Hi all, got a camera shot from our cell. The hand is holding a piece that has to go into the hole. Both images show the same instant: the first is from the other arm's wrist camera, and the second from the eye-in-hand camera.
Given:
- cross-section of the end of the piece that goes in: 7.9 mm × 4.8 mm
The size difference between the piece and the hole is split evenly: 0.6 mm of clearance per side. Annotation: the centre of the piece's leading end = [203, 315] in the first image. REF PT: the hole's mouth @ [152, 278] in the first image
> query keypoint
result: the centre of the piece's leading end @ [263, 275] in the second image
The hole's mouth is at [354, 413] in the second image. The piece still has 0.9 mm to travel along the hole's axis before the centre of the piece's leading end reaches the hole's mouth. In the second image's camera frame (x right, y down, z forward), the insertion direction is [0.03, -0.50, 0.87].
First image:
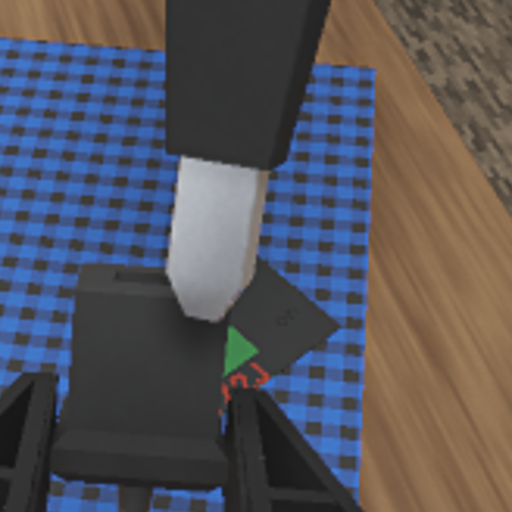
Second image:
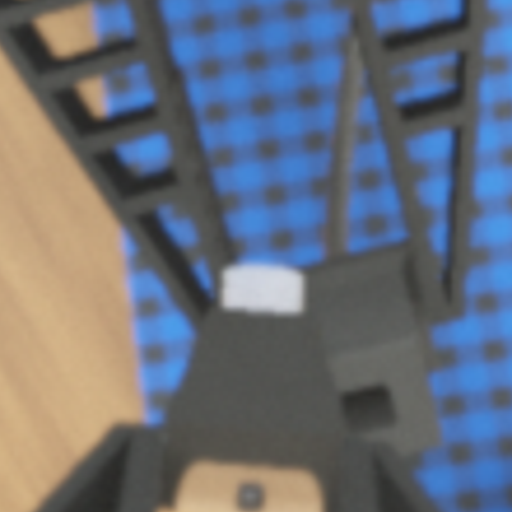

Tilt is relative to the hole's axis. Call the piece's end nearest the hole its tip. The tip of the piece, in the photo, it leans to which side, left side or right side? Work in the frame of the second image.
right
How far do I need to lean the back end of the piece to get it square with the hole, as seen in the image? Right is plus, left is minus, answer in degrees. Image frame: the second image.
3°
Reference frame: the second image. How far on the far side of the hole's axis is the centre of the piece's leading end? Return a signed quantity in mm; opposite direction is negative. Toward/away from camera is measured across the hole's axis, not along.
-18.8
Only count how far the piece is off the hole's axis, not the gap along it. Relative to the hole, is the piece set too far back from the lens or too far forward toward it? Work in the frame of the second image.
Too far forward toward the lens, 18.8 mm.
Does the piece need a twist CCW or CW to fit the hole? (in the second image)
It needs a 20° twist CCW.
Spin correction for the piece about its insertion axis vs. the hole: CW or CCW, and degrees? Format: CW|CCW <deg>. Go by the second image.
CCW 20
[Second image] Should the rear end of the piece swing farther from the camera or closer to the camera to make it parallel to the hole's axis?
Farther
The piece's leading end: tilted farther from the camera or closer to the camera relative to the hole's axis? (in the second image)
Farther
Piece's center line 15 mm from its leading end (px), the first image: [224, 169]
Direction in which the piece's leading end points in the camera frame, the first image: [-0.10, 0.93, 0.35]
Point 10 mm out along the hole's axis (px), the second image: [361, 461]
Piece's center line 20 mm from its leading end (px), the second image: [258, 360]
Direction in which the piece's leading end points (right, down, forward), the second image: [0.08, -0.46, 0.89]
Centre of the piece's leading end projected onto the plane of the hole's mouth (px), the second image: [263, 271]
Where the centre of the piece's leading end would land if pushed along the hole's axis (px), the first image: [203, 324]
